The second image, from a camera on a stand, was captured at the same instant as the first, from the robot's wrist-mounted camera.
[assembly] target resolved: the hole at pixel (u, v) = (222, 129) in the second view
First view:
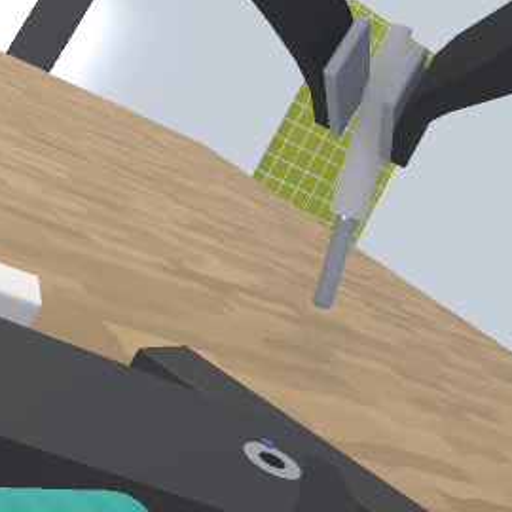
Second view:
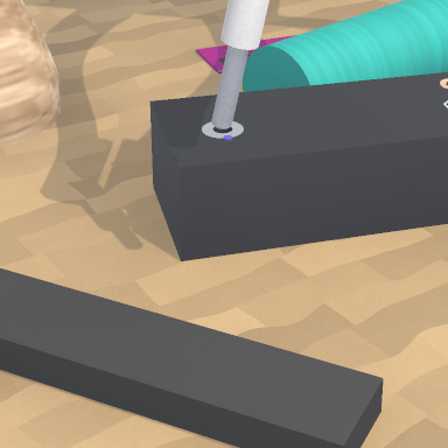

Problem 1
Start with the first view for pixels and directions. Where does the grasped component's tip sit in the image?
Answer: (321, 306)
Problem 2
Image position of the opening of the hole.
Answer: (272, 460)
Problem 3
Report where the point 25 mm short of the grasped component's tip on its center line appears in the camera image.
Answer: (357, 181)
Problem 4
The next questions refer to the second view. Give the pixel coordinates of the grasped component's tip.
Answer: (221, 126)
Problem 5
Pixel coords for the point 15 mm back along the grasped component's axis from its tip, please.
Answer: (236, 56)
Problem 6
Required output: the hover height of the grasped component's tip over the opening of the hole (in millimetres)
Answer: 17.1 mm
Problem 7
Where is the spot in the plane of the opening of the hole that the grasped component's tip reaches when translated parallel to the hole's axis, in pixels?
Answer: (221, 203)
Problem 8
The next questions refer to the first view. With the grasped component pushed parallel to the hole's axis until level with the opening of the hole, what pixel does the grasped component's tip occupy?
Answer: (279, 389)
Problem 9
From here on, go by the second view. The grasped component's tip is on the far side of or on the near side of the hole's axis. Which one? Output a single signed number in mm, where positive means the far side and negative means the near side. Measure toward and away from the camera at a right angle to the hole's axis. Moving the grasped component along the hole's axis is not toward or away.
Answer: -34.5
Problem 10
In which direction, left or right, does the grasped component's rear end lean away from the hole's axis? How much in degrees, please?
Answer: Right, 12 deg
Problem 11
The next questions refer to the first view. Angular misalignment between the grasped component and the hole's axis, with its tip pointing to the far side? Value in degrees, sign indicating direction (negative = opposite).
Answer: 1
